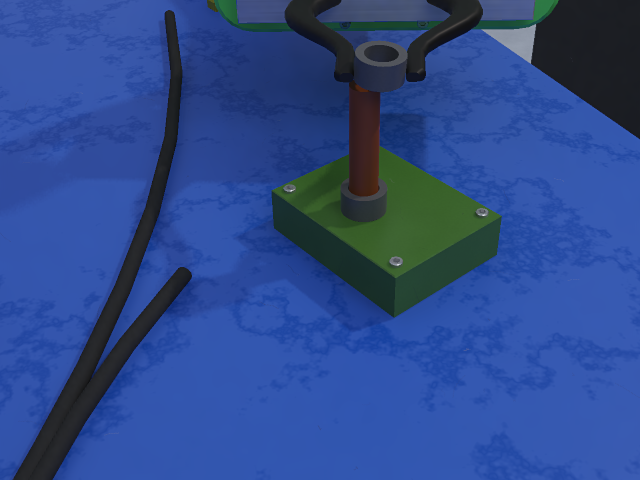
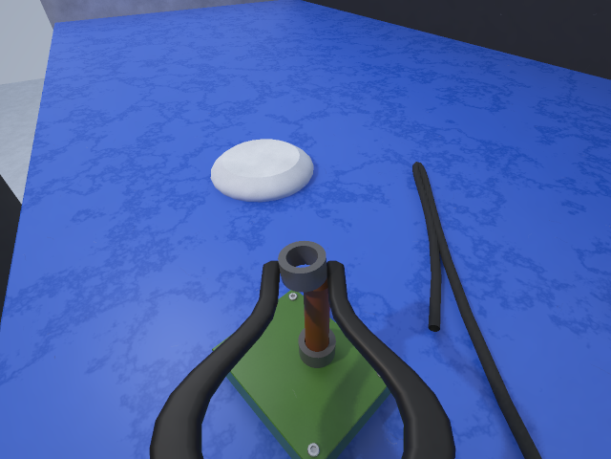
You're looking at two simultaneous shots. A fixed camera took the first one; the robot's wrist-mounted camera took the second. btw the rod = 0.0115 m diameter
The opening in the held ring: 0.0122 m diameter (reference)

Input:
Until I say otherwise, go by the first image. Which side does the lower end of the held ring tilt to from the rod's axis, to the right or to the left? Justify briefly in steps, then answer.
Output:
Lower end at (379, 79)
10 mm back along its center line: (381, 54)
If it were straight, that would be at (379, 53)
The difference has a component of 1.6 px to the right
At about 2.87 px/mm, that's 1.6 / 2.87 = 0.6 mm
Its top leans asin(0.6 / 10) = 3° that way, so its lower end points to the left
Answer: Left

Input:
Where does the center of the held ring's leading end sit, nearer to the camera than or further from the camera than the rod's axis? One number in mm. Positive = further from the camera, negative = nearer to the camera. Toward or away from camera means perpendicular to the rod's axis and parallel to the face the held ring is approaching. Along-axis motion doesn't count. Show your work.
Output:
The first image: lower end at (379, 79), rod at (364, 84)
The second image: lower end at (304, 275), rod at (317, 280)
Let g be the gap along the axis, d the offset away from the first image's camera, and s the offset to the right in the first image
s ≈ 5.1 mm
In the first image it looks 1.9 mm out along the axis: 0.89 g + 0.46 d = 1.9
In the second image it looks 1.8 mm out along the axis: 0.65 g - 0.76 d - 0.04 s = 1.8
Solving: g = 2.4 mm, d = -0.6 mm
Answer: -0.6

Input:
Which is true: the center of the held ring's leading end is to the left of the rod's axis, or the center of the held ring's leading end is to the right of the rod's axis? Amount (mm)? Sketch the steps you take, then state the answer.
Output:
Lower end at (379, 79), rod at (364, 84)
Gap along the axis ≈ 2.4 mm
Pushed straight on, it lands at (379, 85)
Its miss has a component of 14.3 px to the right
Scale that way ≈ 2.79 px/mm
Offset = 14.3 / 2.79 = 5.1 mm
Answer: Right, 5.1 mm
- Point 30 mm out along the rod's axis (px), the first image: (365, 4)
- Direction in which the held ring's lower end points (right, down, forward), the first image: [-0.03, 0.75, 0.66]
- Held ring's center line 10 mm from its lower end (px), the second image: (302, 256)
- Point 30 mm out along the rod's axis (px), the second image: (317, 222)
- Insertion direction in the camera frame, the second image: [0.02, 0.75, 0.66]
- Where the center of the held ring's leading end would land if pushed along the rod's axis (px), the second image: (304, 279)

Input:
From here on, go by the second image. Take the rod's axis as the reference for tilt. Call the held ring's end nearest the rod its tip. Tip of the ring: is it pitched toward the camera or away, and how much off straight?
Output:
Toward, 3°

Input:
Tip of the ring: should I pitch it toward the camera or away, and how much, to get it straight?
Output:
Away, 3°
